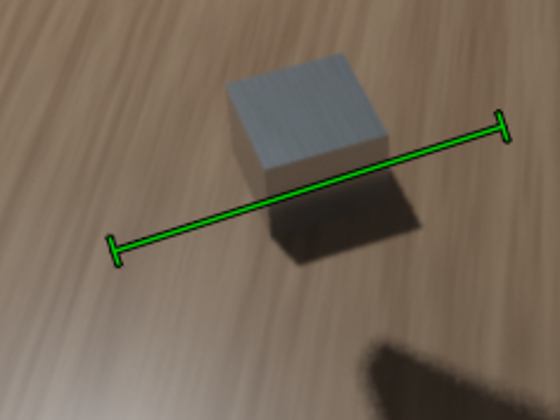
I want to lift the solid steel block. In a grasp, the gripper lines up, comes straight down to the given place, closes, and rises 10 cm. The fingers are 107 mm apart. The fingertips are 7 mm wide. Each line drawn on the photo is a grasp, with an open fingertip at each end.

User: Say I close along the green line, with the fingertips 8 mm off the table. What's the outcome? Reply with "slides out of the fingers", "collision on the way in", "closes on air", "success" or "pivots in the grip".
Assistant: success
